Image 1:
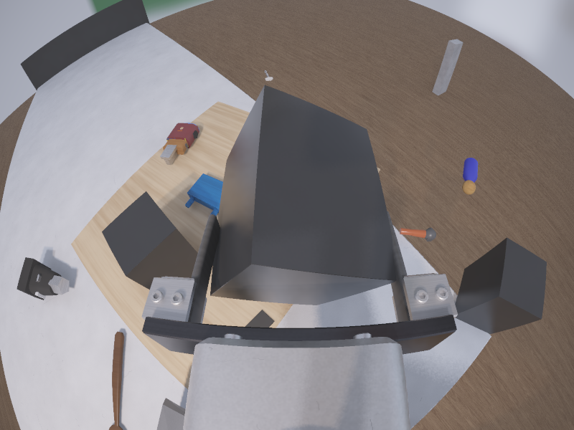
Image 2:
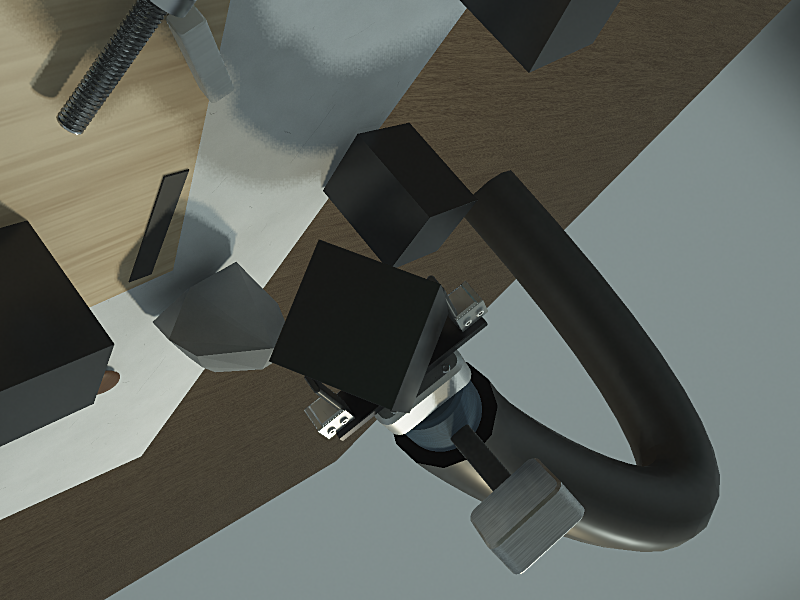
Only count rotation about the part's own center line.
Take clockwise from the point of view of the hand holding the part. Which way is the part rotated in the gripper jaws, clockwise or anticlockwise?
clockwise
